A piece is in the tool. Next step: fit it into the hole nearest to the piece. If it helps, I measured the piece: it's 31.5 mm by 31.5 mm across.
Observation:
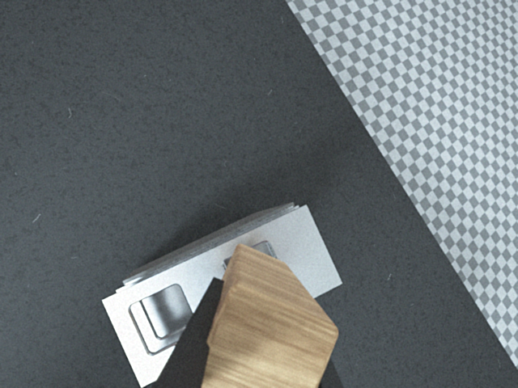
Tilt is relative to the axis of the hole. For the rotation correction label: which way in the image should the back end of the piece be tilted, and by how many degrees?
Right, 3°

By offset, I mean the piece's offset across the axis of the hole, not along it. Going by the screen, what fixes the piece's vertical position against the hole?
Bring it lower

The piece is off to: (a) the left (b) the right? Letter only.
a
